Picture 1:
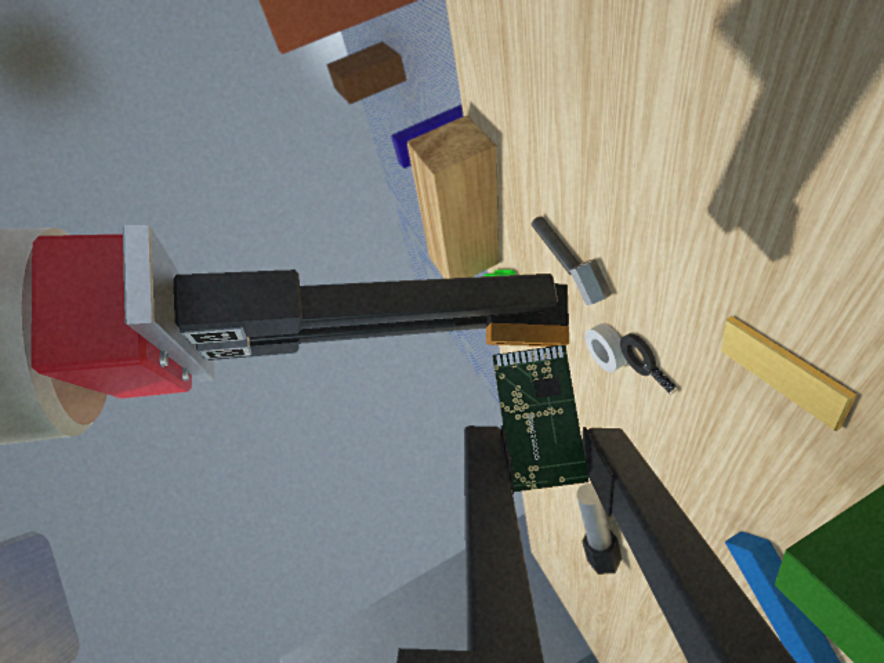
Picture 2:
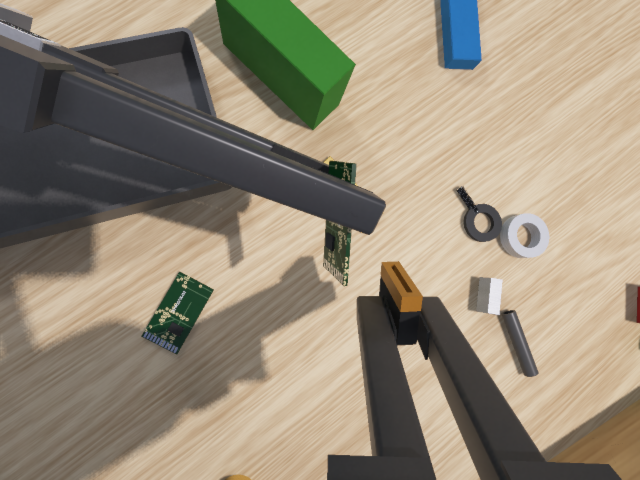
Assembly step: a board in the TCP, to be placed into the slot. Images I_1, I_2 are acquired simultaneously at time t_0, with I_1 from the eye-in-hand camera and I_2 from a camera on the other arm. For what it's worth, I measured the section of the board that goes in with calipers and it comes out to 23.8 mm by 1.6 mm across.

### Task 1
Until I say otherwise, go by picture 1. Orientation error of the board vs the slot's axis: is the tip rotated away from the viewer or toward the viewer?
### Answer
toward
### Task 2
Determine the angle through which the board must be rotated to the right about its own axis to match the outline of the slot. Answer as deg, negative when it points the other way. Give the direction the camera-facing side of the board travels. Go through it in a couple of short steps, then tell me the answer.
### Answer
Across its tip, its midline runs from (492, 354) to (565, 344)
Matched to the slot, that would run from (493, 354) to (563, 344)
So it's rolled about 11° to the left
=> 11
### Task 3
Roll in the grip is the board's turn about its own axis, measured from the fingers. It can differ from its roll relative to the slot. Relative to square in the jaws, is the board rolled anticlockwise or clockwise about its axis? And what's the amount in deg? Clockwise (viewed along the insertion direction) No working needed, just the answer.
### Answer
anticlockwise, 1 degree
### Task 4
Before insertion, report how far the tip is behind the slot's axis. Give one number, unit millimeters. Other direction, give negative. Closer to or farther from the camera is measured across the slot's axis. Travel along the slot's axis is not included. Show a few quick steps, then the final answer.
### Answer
Picture 1: tip at (528, 349), slot at (527, 344)
Picture 2: tip at (334, 275), slot at (400, 277)
Let g be the gap along the axis, d the offset away from picture 1's camera, and s the offset to the right in picture 1
s ≈ 0.3 mm
In picture 1 it looks 1.7 mm out along the axis: 0.98 g + 0.18 d = 1.7
In picture 2 it looks -25.2 mm across the axis (right is positive): 0.8 d - 0.6 s = -25.2
Solving: g = 7.5 mm, d = -31.3 mm
=> -31.3
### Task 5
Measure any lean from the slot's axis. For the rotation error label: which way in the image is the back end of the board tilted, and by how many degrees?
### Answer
Right, 8°
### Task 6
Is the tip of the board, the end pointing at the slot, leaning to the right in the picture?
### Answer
No
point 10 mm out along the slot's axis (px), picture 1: (528, 370)
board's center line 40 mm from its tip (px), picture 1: (548, 474)
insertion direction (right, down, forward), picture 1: [0.02, -0.98, 0.20]
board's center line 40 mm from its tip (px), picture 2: (341, 172)
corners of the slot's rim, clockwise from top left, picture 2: (389, 264), (394, 264), (412, 292), (407, 292)
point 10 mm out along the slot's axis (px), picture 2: (402, 256)
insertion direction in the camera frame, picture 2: [0.00, 0.92, 0.40]
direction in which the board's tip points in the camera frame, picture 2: [-0.05, 0.97, 0.23]
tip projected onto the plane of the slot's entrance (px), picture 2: (333, 291)
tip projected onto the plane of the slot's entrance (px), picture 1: (528, 327)
